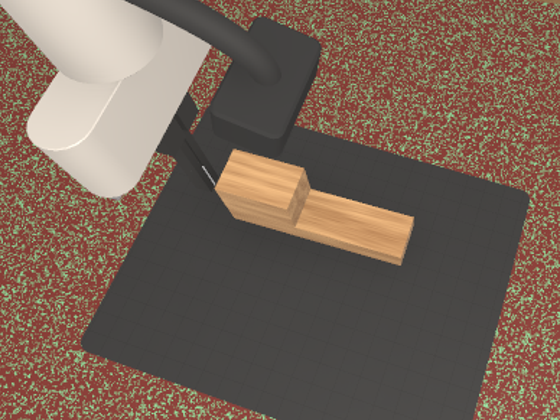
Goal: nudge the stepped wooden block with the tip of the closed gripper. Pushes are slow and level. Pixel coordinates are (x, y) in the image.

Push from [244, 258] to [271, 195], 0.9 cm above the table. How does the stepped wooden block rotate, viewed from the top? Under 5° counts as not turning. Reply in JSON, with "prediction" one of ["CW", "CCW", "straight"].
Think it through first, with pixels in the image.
In the image, it goes mostly up.
The center of mass is at [298, 206]. Projected to the push's height, it's at [300, 211].
The push's line passes left of the center of mass.
Pushing up, left of the center of mass, turns it clockwise.
Answer: {"prediction": "CW"}
